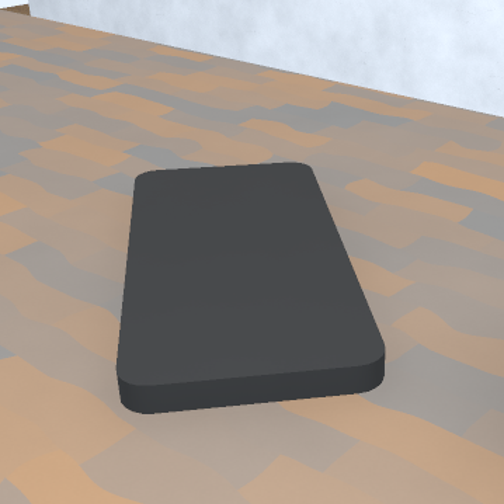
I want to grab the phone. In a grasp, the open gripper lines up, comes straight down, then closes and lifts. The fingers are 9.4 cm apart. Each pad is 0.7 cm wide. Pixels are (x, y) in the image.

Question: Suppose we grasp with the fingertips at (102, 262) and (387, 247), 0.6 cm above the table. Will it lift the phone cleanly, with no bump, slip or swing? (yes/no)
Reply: yes
